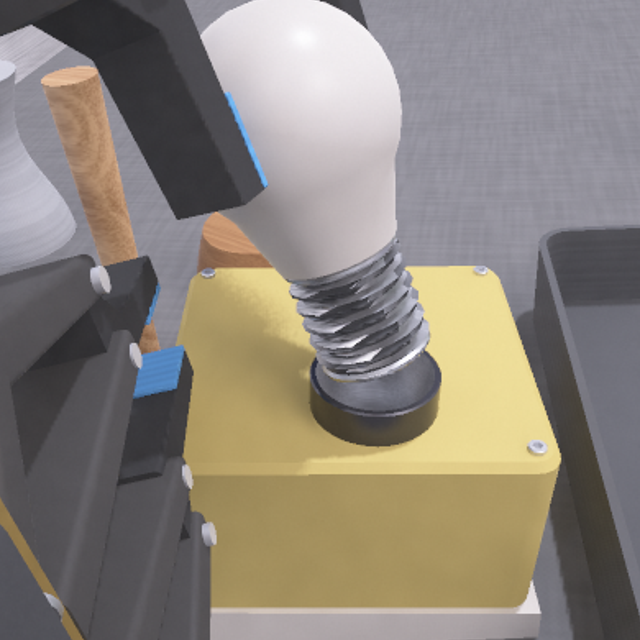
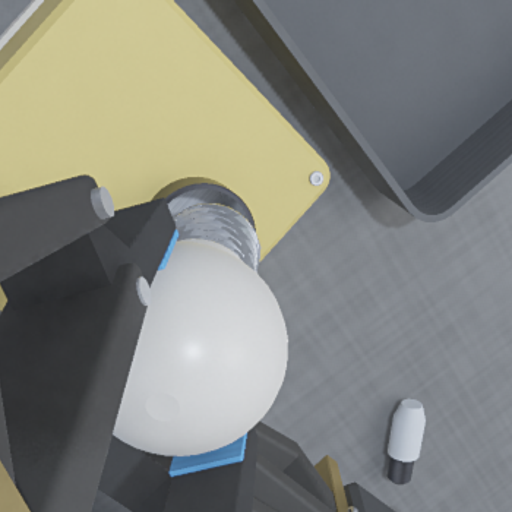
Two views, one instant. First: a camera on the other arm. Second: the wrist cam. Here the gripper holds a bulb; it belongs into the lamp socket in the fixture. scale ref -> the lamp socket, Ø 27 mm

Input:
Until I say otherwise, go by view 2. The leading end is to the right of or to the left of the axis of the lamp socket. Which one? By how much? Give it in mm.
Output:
right, 0.9 mm
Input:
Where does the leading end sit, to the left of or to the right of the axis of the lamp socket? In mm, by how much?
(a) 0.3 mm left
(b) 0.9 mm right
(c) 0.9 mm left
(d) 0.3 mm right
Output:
b
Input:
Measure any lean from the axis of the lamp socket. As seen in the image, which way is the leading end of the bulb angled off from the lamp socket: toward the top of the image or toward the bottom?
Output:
top
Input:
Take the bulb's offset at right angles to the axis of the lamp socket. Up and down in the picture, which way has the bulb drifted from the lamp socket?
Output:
Down
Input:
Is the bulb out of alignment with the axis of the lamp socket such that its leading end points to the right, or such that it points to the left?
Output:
right
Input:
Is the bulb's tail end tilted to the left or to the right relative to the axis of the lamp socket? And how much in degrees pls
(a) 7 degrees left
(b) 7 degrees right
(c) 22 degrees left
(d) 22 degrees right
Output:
c
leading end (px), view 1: (377, 352)
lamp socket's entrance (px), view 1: (375, 371)
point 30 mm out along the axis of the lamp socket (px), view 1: (380, 257)
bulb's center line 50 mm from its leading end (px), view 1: (294, 140)
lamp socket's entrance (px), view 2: (203, 238)
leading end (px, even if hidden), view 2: (212, 247)
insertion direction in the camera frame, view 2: [-0.38, -0.37, 0.85]
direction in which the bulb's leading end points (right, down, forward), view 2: [-0.01, -0.50, 0.87]
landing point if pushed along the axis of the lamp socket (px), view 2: (206, 241)
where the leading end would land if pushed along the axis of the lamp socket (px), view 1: (375, 374)
